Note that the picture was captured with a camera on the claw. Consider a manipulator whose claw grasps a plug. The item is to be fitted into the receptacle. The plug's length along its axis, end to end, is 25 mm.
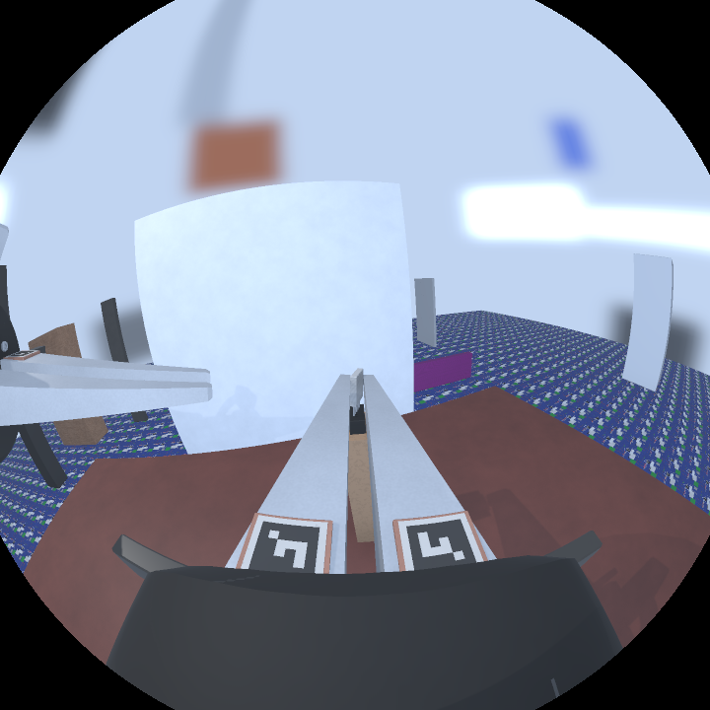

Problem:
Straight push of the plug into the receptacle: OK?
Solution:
Not yet. Swing the plug's top 6° to the left, pivoting on its tip. Roll it 17° anticlockwise, as seen from its top. Then guide it straight in.
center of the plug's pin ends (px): (356, 411)
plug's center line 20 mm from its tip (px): (356, 380)
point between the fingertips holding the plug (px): (356, 377)
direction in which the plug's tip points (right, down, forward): [-0.01, 0.95, 0.30]
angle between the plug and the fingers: 90°
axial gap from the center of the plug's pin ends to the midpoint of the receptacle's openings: 0.4 mm
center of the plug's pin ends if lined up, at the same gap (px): (356, 411)
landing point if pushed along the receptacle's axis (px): (356, 412)
